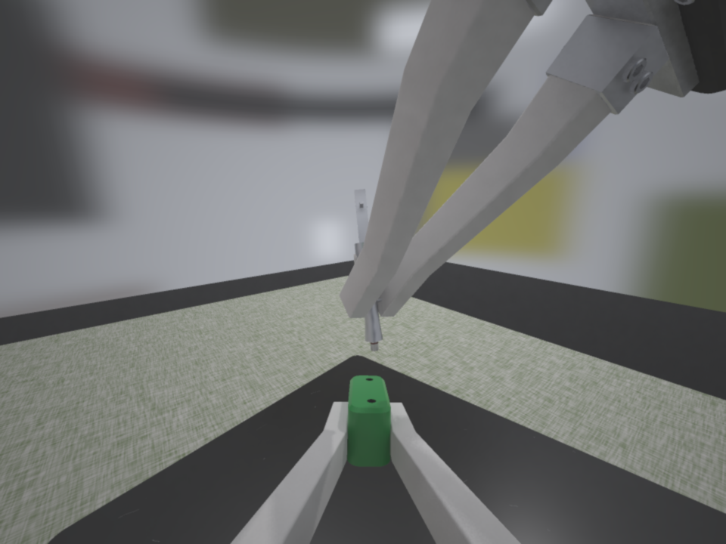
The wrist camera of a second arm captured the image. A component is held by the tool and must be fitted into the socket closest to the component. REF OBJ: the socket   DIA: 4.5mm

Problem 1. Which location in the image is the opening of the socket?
(371, 400)

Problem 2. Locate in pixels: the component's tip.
(374, 350)

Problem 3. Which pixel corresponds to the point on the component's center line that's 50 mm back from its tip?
(364, 246)

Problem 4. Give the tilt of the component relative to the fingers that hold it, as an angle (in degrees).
48 deg

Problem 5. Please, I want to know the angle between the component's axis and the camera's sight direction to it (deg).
74 deg

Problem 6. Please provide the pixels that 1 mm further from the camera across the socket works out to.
0.9

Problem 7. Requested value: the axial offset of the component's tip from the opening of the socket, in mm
24.5 mm

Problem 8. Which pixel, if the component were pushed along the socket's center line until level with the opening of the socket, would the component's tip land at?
(374, 401)

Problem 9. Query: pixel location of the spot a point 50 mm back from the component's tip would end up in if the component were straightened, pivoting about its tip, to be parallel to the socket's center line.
(376, 246)

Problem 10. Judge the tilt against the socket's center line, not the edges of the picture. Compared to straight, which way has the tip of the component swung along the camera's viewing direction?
Away from the camera

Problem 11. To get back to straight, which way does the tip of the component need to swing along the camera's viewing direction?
Toward the camera

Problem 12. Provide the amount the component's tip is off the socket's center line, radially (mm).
1.7 mm
